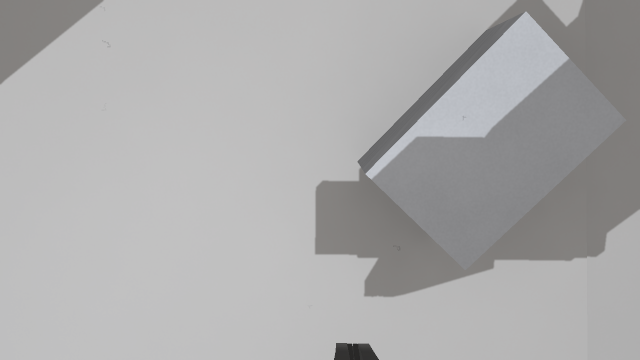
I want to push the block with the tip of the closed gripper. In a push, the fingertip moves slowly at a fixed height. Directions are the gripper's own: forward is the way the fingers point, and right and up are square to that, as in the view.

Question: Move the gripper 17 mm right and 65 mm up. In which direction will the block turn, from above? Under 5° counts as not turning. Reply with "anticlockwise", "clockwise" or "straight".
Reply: clockwise

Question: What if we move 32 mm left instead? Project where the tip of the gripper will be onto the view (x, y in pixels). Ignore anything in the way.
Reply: (247, 349)
